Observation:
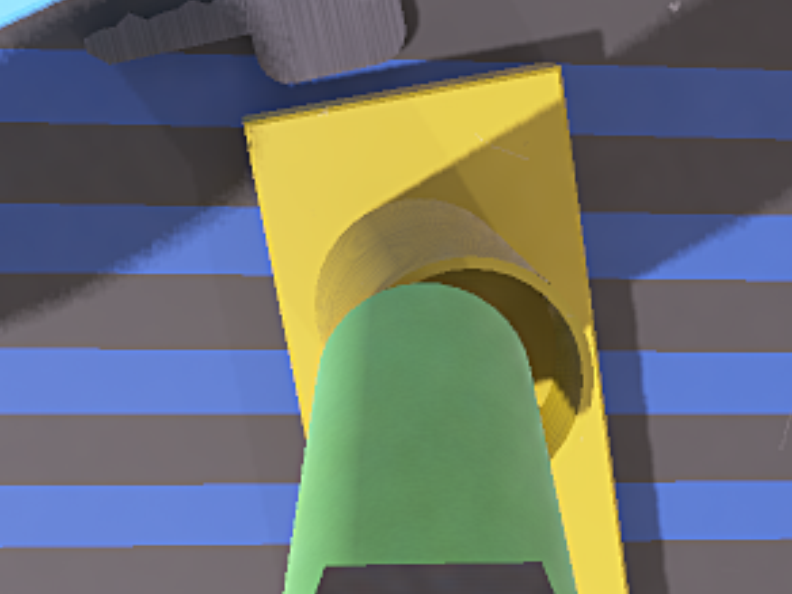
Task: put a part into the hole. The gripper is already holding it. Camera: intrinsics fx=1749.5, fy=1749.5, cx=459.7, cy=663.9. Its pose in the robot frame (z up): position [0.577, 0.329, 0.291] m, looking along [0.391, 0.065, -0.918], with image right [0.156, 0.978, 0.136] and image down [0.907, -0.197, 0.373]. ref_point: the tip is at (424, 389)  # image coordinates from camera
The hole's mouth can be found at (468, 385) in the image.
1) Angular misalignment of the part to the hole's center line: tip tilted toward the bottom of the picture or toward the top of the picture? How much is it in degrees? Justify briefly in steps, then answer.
Tip at (424, 389)
50 mm back along its center line: (428, 532)
If it were straight, that would be at (478, 496)
The difference has a component of 35.8 px toward the bottom of the picture
At about 8.9 px/mm, that's 35.8 / 8.9 = 4.0 mm
Its back end leans asin(4.0 / 50) = 5° that way, so its tip points toward the top of the picture
Answer: Up, 5°

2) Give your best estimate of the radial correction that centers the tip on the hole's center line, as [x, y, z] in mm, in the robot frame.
[1.6, 6.4, 0.0]

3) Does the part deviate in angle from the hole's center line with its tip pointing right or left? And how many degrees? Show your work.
Tip at (424, 389)
50 mm back along its center line: (428, 532)
If it were straight, that would be at (478, 496)
The difference has a component of 50.0 px left
At about 9.21 px/mm, that's 50.0 / 9.21 = 5.4 mm
Its back end leans asin(5.4 / 50) = 6° that way, so its tip points right
Answer: Right, 6°

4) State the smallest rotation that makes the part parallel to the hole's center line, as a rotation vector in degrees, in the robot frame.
[-7, -4, 0]

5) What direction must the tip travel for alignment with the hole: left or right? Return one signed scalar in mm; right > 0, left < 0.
6.6

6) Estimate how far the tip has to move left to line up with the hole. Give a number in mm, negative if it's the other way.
-6.6

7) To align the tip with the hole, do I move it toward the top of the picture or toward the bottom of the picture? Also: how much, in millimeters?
Down, 0.6 mm

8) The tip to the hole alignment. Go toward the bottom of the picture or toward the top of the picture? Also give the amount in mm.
Down, 0.6 mm

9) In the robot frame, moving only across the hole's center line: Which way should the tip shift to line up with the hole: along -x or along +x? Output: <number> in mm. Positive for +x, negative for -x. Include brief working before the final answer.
Move right ≈ 6.6 mm, along [0.16, 0.99, 0.00]
Move toward the bottom of the picture ≈ 0.6 mm, along [0.99, -0.16, 0.00]
x: 6.6 × 0.16 + 0.6 × 0.99 = 1.6 mm
Answer: 1.6

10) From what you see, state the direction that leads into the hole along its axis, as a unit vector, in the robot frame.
[0.00, 0.00, -1.00]

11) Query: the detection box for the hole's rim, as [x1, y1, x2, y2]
[353, 268, 582, 497]

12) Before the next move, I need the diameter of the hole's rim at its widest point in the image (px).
233 px

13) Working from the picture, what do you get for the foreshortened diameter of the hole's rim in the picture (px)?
224 px

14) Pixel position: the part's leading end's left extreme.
(316, 389)

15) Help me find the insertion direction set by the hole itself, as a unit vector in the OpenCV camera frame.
[-0.14, -0.37, 0.92]

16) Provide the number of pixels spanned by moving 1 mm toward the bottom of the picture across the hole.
7.2

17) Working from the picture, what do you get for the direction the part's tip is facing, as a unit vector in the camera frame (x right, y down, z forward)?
[-0.03, -0.45, 0.89]

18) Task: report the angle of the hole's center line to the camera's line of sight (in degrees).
15°

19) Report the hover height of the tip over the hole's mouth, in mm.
3.9 mm

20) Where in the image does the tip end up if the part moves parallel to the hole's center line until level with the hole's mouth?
(420, 383)
